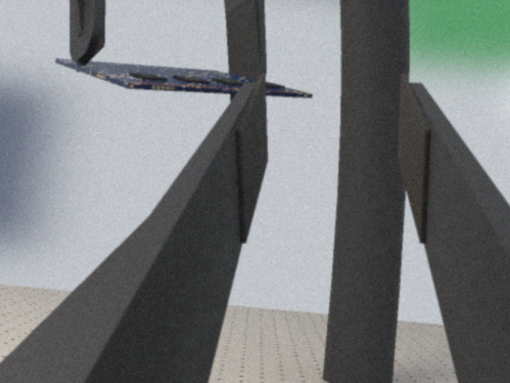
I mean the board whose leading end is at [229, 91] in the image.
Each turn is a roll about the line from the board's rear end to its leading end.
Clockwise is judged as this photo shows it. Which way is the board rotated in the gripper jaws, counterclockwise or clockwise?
Counterclockwise
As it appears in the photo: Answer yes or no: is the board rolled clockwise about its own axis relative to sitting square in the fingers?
No
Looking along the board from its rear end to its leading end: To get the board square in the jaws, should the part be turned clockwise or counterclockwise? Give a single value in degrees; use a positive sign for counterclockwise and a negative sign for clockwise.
9
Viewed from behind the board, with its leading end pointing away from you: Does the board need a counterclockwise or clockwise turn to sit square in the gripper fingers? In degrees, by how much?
Counterclockwise, 9°
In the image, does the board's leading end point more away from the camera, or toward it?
Toward
